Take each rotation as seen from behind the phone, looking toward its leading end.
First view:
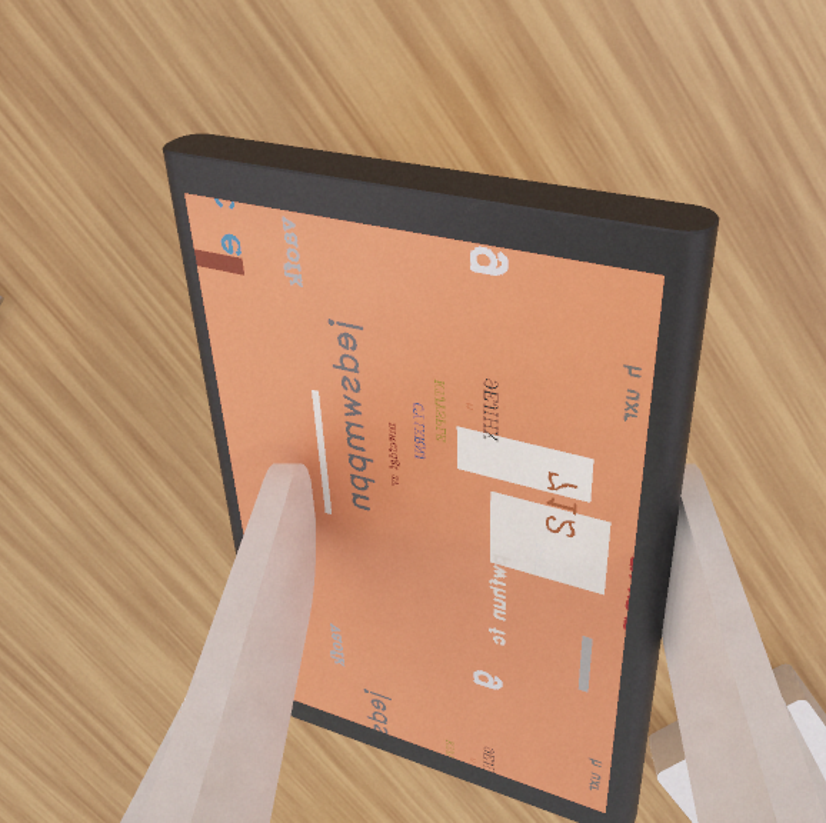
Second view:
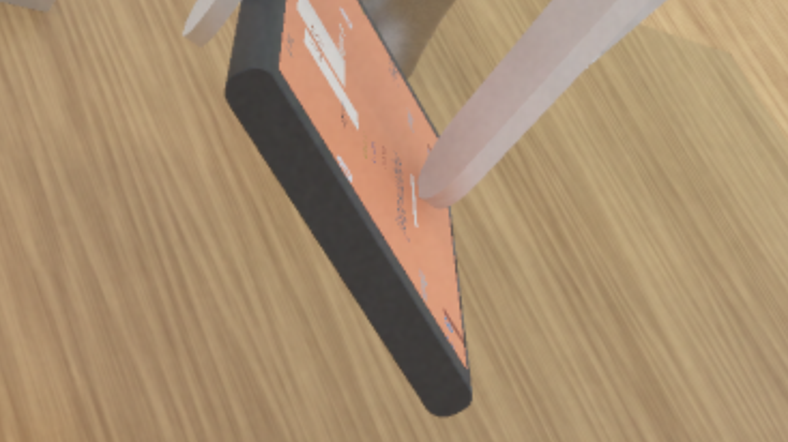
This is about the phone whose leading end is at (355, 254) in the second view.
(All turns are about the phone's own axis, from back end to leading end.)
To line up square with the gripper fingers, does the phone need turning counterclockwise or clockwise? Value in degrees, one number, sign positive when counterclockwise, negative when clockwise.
-23
